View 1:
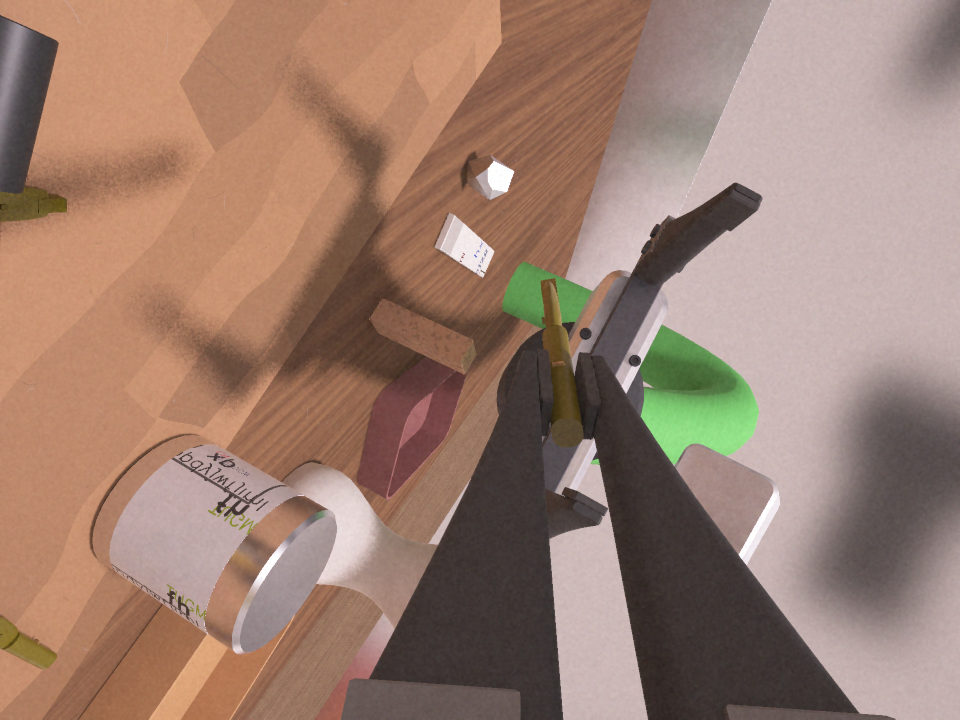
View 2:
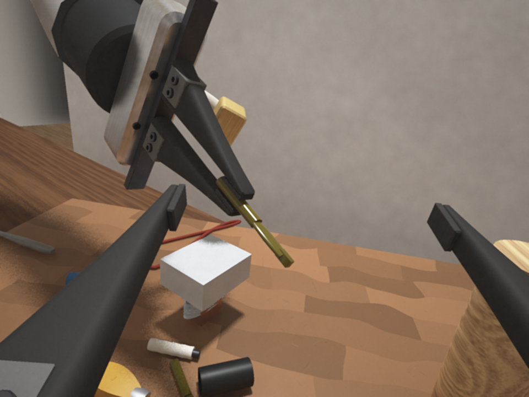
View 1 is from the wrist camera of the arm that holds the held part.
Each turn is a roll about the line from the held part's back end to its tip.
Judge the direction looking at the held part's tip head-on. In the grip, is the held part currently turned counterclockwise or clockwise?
clockwise

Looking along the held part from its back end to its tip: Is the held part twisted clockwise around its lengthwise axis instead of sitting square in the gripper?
no
